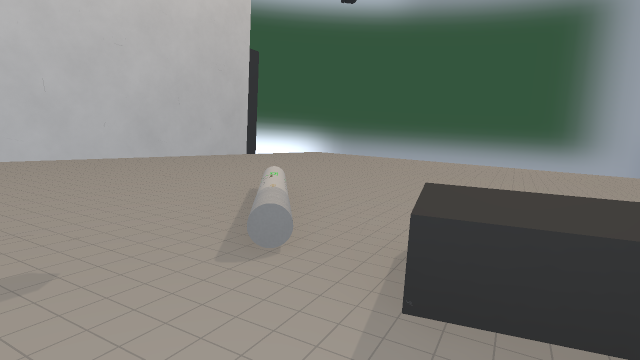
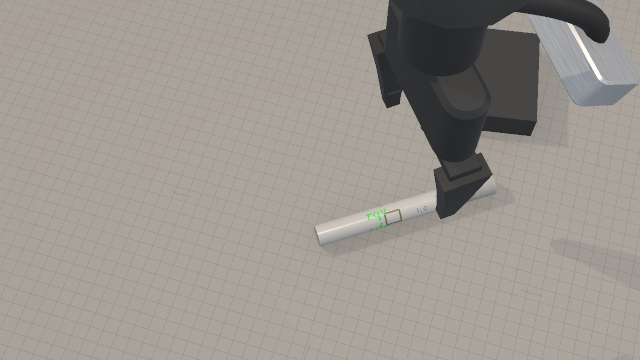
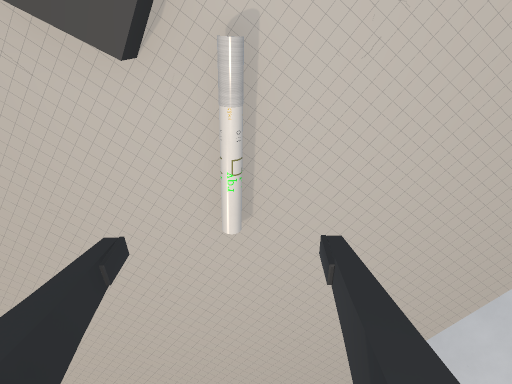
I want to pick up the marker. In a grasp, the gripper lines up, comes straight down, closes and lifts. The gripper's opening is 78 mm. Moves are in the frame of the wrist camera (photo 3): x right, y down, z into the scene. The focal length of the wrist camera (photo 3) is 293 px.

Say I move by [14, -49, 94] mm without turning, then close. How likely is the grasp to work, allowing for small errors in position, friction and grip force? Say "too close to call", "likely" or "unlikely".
likely

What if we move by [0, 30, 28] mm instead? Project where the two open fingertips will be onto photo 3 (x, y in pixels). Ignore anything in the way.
[152, 293] and [307, 293]

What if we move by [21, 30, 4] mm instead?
[180, 314] and [368, 314]

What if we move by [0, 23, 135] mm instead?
[195, 243] and [285, 242]

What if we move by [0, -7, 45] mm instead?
[162, 218] and [301, 217]

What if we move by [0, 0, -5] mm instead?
[122, 247] and [322, 246]

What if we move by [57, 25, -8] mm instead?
[266, 316] and [476, 316]

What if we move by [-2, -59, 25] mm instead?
[146, 116] and [305, 112]

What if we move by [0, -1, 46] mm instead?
[162, 228] and [301, 227]
